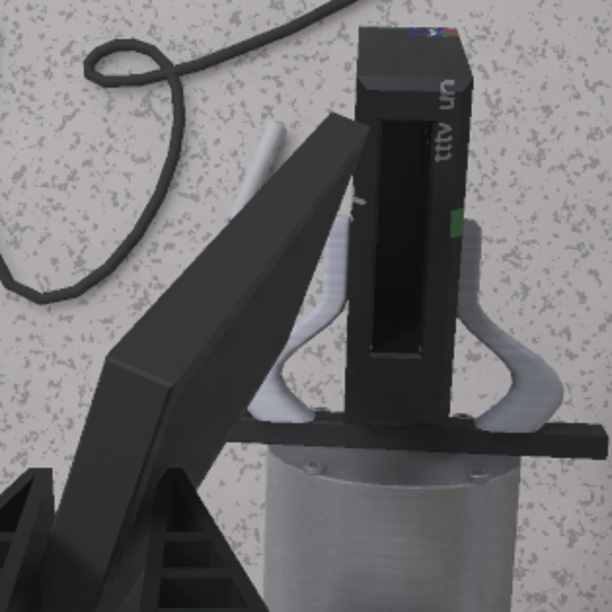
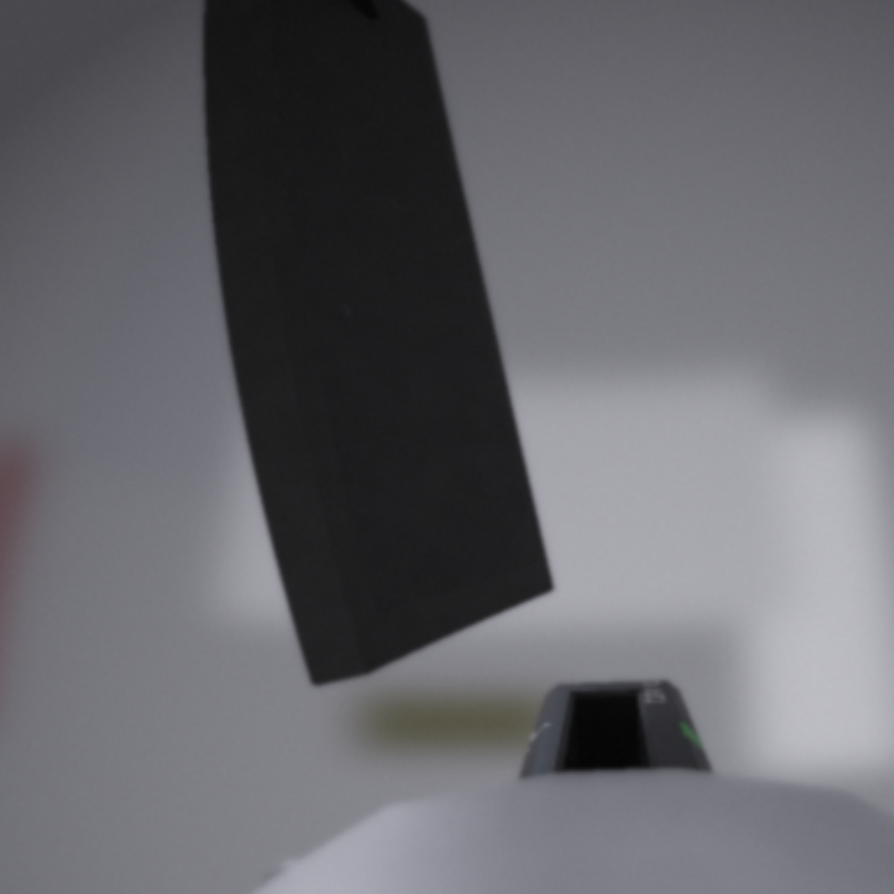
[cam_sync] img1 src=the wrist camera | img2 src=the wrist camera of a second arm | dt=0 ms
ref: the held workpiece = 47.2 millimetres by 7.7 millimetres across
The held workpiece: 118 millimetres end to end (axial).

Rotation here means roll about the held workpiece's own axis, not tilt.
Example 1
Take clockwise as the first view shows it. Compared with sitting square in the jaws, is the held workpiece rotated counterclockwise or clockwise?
clockwise

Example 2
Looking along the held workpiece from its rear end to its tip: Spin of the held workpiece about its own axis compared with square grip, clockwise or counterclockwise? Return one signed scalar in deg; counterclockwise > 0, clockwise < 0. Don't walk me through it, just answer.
-19
